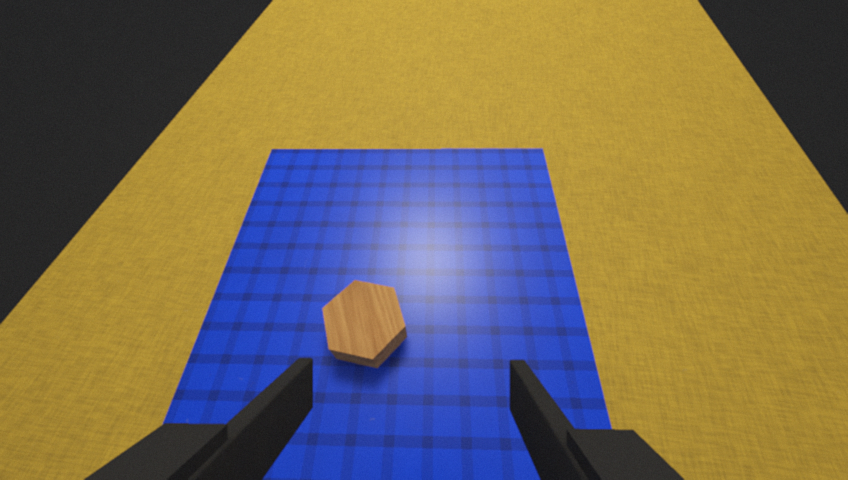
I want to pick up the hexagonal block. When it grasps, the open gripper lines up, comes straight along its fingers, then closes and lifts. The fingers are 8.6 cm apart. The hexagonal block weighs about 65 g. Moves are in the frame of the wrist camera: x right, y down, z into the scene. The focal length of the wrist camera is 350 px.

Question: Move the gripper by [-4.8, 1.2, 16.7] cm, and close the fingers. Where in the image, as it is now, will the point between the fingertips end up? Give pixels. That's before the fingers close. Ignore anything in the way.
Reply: [365, 322]

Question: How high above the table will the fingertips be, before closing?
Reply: 1.3 cm

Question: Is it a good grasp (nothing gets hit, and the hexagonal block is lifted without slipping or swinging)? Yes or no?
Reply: Yes
